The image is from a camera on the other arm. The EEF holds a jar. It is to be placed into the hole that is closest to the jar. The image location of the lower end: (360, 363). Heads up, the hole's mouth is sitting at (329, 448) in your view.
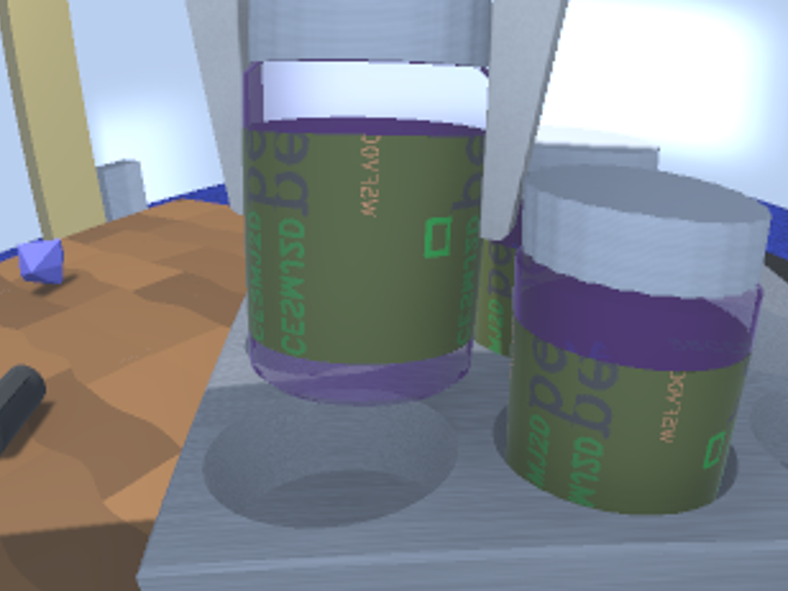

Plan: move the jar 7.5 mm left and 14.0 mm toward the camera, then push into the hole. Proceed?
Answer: No. Tilt the jar's upper end 5° left and 2° toward the camera, pivoting on its lower end. Then make that move, and slide it straight in.
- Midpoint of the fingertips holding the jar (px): (366, 220)
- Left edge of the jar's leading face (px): (261, 365)
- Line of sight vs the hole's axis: 58°
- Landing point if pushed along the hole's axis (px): (363, 409)
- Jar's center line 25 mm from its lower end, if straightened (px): (351, 244)
